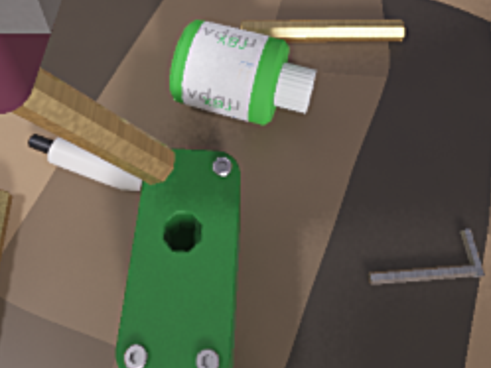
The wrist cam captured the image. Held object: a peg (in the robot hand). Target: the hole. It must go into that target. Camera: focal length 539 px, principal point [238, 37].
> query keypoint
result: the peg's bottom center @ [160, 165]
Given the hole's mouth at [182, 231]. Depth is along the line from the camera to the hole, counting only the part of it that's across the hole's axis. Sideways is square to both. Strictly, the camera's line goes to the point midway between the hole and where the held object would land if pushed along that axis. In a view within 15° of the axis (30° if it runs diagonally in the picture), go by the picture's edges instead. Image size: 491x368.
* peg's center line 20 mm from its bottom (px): [100, 131]
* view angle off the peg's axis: 46°
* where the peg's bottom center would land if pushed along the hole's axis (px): [174, 210]
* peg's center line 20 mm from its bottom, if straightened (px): [148, 127]
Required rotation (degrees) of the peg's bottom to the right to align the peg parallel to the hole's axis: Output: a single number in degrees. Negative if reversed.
-29
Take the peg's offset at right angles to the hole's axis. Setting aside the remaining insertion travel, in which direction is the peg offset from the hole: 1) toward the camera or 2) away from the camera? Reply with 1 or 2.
2
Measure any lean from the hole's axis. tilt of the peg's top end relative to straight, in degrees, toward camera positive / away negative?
-14°
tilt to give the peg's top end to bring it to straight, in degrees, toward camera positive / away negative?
+14°
